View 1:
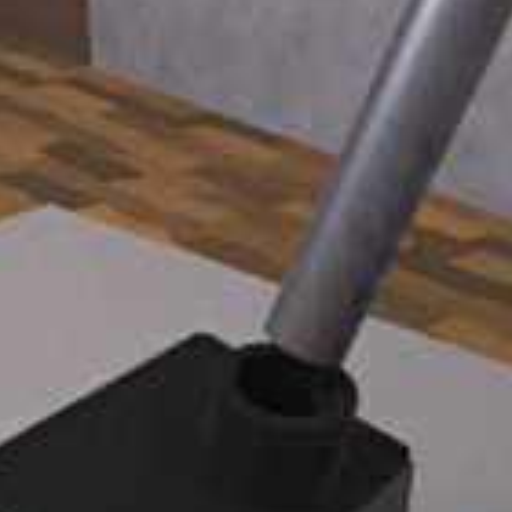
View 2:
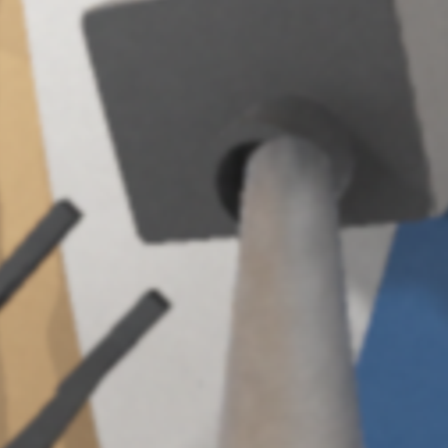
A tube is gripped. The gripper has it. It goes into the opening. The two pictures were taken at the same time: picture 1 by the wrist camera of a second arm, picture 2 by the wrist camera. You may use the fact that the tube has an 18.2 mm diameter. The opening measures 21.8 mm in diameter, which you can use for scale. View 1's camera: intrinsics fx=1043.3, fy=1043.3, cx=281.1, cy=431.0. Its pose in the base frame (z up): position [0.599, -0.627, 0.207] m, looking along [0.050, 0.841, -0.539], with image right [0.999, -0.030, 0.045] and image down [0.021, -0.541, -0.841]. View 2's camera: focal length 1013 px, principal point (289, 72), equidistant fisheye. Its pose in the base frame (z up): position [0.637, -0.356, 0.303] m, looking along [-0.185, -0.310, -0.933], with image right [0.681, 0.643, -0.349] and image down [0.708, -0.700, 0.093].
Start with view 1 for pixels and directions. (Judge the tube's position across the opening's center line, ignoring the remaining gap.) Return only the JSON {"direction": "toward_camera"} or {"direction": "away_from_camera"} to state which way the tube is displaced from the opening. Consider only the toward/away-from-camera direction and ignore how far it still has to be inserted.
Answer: {"direction": "away_from_camera"}

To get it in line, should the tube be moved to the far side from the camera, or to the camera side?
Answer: To the camera side, 9 mm.

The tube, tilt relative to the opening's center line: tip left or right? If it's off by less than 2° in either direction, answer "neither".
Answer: Left

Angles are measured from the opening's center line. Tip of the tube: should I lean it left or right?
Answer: Right.

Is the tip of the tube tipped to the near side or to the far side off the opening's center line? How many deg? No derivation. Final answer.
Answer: 15° to the near side
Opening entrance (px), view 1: (287, 383)
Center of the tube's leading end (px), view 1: (303, 343)
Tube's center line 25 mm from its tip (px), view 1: (355, 233)
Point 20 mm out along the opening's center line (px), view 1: (306, 299)
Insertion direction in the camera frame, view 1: [-0.18, 0.77, 0.61]
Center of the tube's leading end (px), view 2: (289, 177)
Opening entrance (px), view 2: (261, 187)
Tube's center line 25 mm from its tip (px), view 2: (289, 224)
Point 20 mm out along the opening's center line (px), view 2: (227, 222)
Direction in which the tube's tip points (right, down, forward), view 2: [0.00, -0.26, 0.97]
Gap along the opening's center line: 4 mm
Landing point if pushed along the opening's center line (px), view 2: (296, 170)
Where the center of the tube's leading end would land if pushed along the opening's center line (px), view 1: (299, 360)

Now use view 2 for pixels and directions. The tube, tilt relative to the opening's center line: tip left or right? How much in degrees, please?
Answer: 18° left

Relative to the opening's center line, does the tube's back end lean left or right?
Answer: Right
